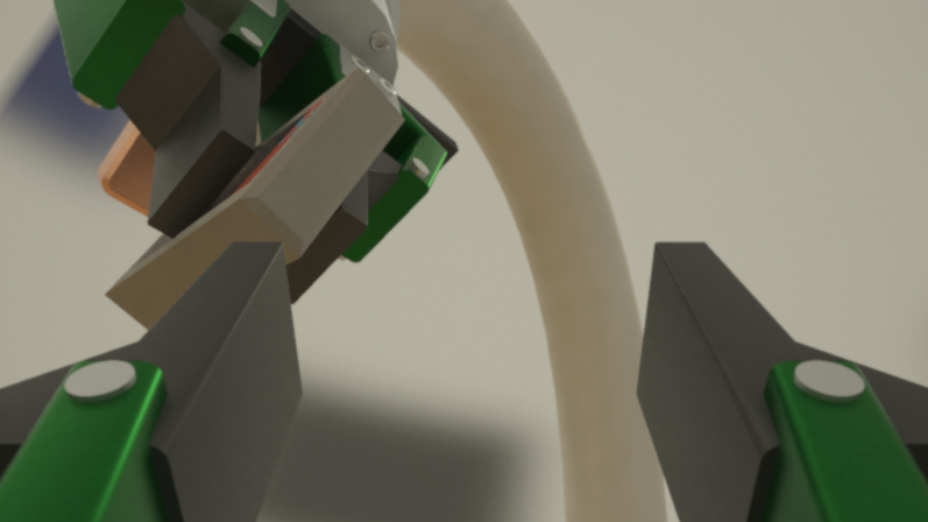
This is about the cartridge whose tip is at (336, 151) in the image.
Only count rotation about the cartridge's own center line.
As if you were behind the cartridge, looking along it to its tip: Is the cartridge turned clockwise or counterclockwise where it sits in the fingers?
Counterclockwise

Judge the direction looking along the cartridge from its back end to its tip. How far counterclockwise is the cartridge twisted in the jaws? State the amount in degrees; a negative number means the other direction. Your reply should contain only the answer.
15.2

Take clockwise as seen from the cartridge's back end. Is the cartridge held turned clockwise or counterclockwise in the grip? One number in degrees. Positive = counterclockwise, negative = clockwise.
15.2

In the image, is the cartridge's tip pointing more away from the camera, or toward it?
Toward

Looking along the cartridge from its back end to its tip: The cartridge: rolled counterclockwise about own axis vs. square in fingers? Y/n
Yes
